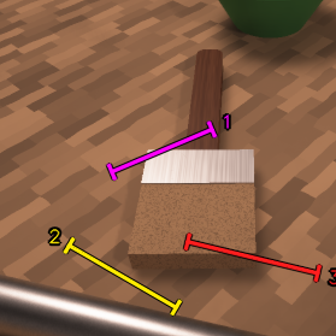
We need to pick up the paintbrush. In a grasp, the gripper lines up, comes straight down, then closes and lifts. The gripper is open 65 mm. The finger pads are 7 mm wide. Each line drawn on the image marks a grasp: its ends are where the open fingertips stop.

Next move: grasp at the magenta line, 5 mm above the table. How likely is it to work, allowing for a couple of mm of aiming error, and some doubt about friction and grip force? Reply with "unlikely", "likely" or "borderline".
unlikely
